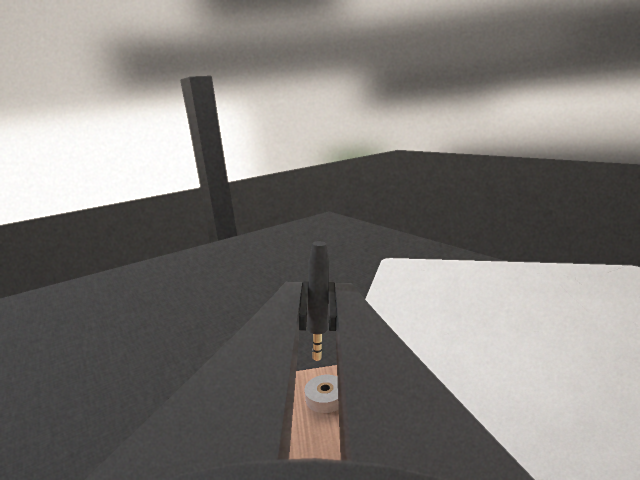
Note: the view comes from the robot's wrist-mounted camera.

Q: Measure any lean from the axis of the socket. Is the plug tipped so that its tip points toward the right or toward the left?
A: Its tip points toward the left.

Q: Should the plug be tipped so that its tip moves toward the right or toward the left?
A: Its tip should move toward the right.

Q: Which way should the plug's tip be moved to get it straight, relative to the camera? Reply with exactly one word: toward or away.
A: toward

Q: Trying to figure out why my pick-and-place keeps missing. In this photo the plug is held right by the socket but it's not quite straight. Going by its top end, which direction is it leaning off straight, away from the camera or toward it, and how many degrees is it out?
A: Toward the camera, 1.8°

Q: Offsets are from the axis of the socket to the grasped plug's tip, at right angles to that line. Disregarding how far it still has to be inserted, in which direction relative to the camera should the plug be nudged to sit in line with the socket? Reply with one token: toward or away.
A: away

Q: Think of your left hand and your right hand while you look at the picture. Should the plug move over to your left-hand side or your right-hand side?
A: It should move over to the right-hand side.

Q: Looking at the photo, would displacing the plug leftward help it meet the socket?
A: No

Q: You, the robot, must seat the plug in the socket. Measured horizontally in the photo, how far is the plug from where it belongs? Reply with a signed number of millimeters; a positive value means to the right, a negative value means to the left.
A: -2.2 mm
